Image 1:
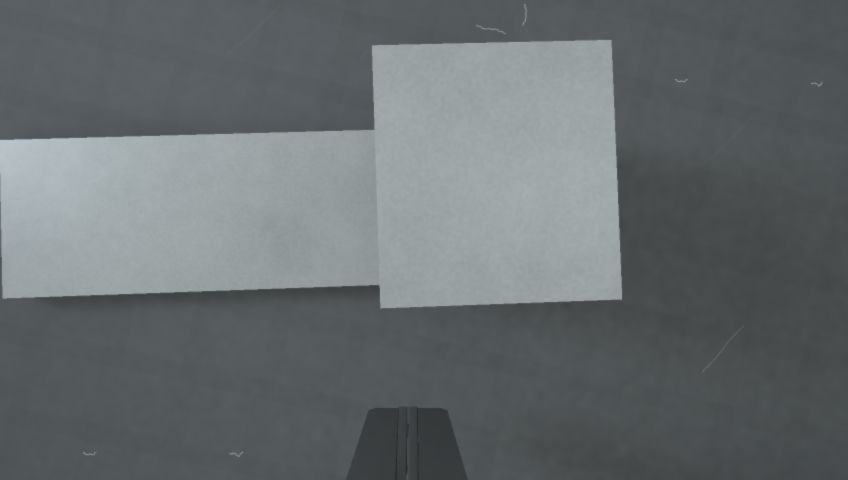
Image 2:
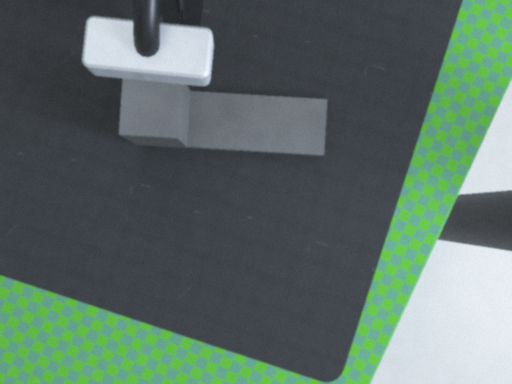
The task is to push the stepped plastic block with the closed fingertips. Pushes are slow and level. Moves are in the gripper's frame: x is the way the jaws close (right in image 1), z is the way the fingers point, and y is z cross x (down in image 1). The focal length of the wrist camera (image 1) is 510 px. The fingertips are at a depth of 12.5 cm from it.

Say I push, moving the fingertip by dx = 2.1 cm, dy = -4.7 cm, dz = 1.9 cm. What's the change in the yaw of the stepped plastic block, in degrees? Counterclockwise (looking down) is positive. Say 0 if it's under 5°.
17

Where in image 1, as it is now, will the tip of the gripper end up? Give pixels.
[496, 214]

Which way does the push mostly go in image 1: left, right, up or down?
up
